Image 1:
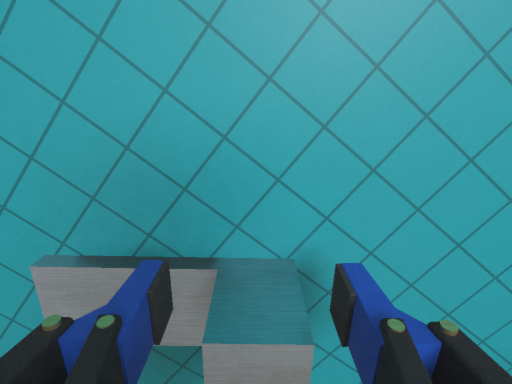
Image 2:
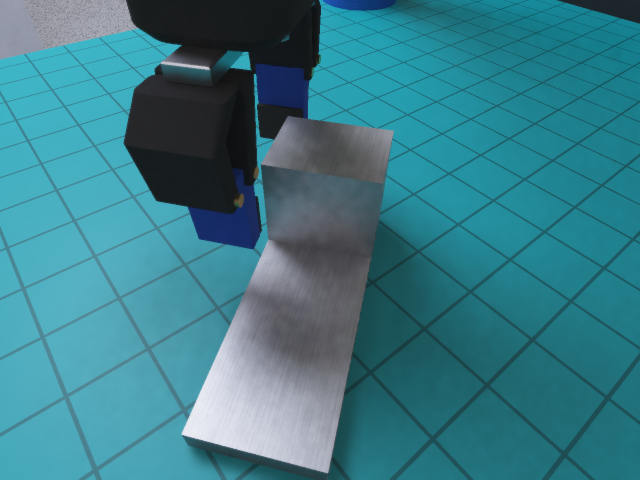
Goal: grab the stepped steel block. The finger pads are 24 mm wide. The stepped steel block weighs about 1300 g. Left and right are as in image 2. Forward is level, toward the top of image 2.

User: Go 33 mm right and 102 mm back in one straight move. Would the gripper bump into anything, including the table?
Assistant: Yes.
